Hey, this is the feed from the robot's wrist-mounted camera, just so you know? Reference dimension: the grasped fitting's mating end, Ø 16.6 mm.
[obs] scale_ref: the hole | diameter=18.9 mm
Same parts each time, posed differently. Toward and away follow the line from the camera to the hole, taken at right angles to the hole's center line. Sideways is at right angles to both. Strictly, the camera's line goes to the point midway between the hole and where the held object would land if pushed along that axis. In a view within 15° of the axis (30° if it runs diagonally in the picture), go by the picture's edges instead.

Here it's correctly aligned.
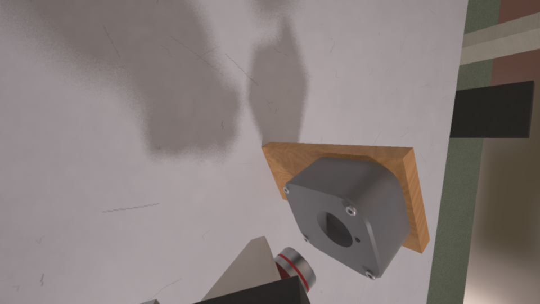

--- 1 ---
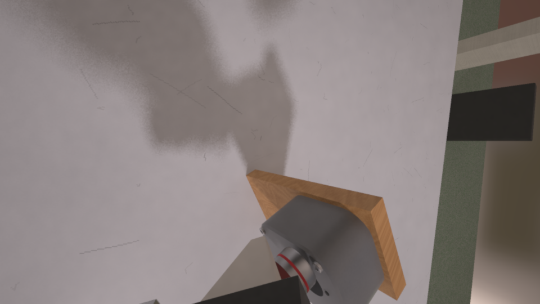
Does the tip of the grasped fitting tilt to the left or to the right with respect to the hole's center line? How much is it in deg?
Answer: 0°

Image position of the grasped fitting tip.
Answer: (300, 263)

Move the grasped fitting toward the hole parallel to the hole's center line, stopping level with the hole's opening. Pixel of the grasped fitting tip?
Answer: (304, 259)

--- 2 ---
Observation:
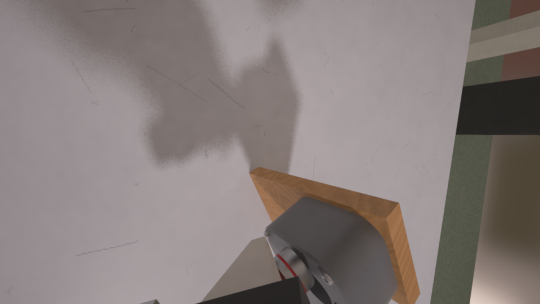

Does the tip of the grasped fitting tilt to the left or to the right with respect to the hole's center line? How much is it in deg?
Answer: right, 2°

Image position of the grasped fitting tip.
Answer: (299, 264)

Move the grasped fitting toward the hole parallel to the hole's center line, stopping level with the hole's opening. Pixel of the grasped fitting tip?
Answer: (302, 261)

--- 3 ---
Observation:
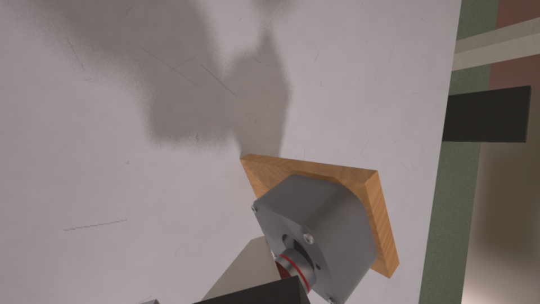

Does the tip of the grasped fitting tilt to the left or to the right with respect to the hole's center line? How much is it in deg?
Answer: right, 1°

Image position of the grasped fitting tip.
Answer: (301, 265)

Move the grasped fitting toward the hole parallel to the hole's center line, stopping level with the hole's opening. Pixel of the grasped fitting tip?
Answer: (306, 259)

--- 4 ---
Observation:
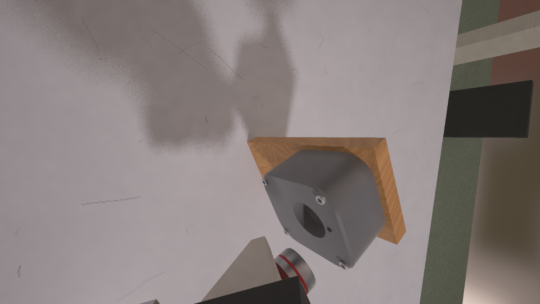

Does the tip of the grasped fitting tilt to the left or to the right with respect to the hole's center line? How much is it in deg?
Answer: right, 2°

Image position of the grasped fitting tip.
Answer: (300, 265)

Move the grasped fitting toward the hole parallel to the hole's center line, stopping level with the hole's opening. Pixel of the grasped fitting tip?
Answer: (325, 239)

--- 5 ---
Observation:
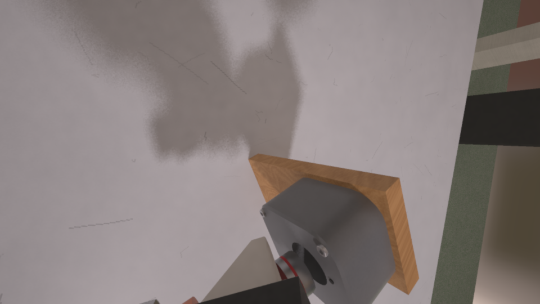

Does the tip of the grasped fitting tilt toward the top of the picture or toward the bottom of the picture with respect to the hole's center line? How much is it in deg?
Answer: down, 6°

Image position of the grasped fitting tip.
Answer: (301, 269)

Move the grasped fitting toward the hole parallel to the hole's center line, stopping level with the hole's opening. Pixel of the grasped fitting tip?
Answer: (308, 263)

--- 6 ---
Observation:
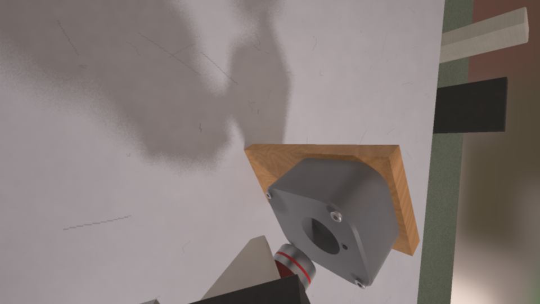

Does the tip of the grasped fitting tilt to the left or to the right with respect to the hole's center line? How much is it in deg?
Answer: left, 5°

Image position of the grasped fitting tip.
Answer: (298, 258)

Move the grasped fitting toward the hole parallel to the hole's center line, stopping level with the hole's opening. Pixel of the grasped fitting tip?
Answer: (315, 238)

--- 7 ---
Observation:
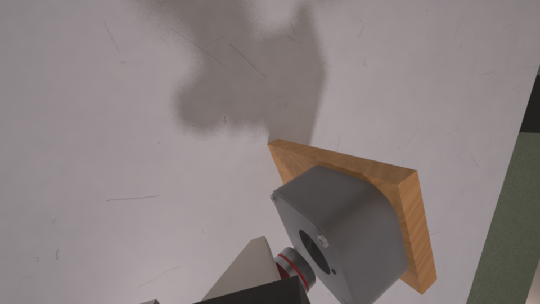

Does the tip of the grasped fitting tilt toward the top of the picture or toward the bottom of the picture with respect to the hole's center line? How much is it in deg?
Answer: up, 8°

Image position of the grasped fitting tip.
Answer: (300, 263)

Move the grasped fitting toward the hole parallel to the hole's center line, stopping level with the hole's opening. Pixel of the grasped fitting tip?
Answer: (313, 254)
